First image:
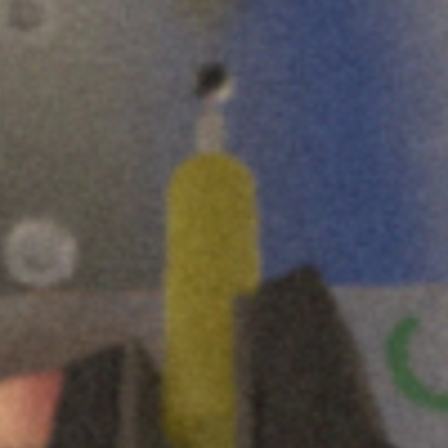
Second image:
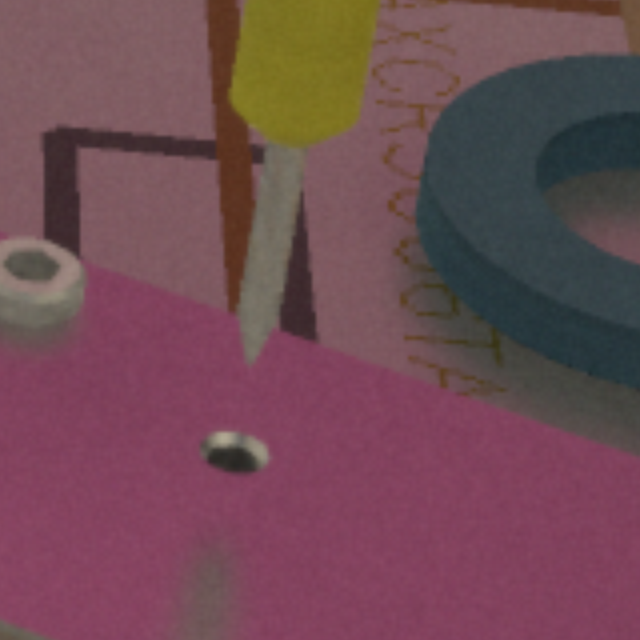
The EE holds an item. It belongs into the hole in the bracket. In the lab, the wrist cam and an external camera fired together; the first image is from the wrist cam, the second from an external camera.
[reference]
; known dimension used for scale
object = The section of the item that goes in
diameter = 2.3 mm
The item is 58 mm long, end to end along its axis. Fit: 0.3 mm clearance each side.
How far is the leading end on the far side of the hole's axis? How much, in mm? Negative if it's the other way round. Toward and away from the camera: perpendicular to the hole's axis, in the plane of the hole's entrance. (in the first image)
-0.2
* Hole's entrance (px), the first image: [211, 81]
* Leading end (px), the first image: [211, 106]
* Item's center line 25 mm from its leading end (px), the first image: [212, 228]
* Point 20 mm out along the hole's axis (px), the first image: [213, 172]
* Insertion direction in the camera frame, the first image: [0.00, -0.47, 0.89]
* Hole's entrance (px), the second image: [234, 452]
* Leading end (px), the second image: [249, 363]
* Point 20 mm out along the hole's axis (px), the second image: [283, 170]
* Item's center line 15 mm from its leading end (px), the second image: [286, 148]
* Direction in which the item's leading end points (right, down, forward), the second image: [-0.06, 0.84, 0.53]
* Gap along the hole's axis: 6.3 mm
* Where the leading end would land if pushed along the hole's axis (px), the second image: [234, 450]
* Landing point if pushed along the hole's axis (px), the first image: [210, 79]
